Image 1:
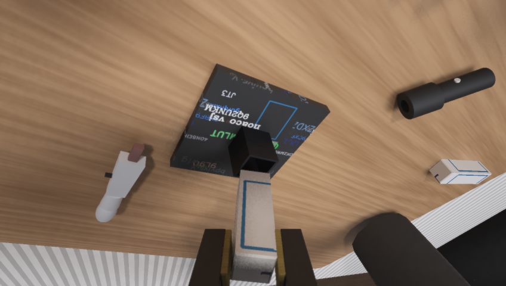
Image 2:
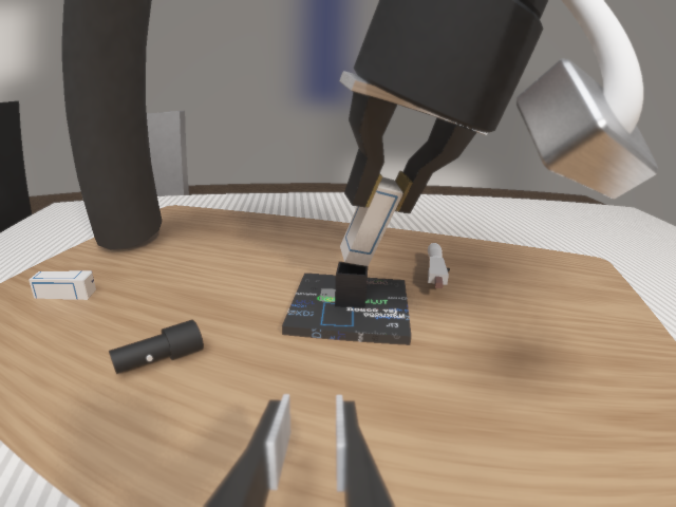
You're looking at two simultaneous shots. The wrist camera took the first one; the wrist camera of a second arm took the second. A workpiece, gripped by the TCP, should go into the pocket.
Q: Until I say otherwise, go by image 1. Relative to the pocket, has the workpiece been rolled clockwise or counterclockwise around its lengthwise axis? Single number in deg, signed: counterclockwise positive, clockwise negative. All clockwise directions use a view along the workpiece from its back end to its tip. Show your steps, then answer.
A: Across its tip, its midline runs from (240, 180) to (265, 184)
Matched to the pocket, that would run from (241, 177) to (264, 187)
So it's rolled about 19° counterclockwise
Answer: 19
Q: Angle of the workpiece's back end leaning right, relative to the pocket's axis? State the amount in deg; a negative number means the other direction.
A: -8
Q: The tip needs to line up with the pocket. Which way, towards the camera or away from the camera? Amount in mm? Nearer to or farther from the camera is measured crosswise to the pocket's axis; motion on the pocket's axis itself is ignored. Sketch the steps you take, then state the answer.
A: Image 1: tip at (253, 182), pocket at (256, 168)
Image 2: tip at (353, 257), pocket at (352, 268)
Let g be the gap along the axis, d the offset away from image 1's camera, and s the offset to the right in image 1
s ≈ -3.6 mm
In image 1 it looks 7.0 mm out along the axis: 0.81 g + 0.59 d + 0.01 s = 7.0
In image 2 it looks 0.2 mm across the axis (right is positive): -0.58 d - 0.82 s = 0.2
Solving: g = 5.2 mm, d = 4.7 mm
Answer: 4.7 mm towards
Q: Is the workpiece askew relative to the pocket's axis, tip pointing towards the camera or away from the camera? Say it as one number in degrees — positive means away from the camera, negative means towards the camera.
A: 20
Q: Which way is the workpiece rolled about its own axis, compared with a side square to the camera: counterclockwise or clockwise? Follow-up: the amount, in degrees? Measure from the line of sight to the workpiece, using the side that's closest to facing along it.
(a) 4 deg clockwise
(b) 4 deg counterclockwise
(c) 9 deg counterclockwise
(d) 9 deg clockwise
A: d
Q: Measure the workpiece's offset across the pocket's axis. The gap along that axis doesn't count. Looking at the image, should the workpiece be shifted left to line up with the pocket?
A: No
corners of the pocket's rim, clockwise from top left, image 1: (250, 156), (276, 162), (261, 179), (236, 175)
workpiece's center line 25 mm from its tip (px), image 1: (253, 214)
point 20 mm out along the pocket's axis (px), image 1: (264, 199)
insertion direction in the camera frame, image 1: [-0.20, -0.72, 0.67]
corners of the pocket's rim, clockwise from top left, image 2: (340, 262), (366, 264), (365, 274), (337, 272)
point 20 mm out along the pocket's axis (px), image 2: (354, 238)
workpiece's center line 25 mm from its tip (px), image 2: (367, 225)
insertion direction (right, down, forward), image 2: [-0.03, 0.92, 0.38]
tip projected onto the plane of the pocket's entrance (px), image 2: (353, 264)
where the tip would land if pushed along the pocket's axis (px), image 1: (251, 174)
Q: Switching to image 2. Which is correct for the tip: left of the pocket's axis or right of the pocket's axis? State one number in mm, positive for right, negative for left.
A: 0.2
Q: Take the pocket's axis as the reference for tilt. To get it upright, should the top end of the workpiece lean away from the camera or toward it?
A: away
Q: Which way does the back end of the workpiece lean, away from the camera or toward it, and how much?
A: Toward the camera, 12 degrees.
